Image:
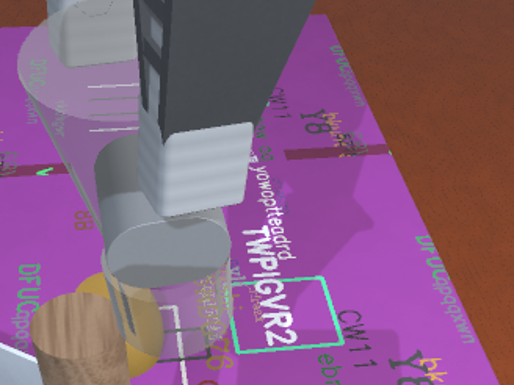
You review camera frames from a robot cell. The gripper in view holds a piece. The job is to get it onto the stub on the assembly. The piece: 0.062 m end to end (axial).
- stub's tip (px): (76, 324)
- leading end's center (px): (174, 311)
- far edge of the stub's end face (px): (74, 292)
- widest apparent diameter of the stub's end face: 94 px
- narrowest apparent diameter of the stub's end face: 66 px
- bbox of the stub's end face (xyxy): [29, 292, 122, 358]
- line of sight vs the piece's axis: 41 deg
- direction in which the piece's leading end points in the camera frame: [0.05, 0.56, 0.82]
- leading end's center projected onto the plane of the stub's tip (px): (174, 322)
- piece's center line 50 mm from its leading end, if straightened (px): (165, 102)
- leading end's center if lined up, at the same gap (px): (74, 313)
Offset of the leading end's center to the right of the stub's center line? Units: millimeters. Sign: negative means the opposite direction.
21.8
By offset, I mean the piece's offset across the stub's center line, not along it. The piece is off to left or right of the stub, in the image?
Right
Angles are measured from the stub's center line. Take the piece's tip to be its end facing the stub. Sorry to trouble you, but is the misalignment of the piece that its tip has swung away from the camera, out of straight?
Yes
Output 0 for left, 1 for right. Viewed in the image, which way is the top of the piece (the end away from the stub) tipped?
0
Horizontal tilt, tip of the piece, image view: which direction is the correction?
Left
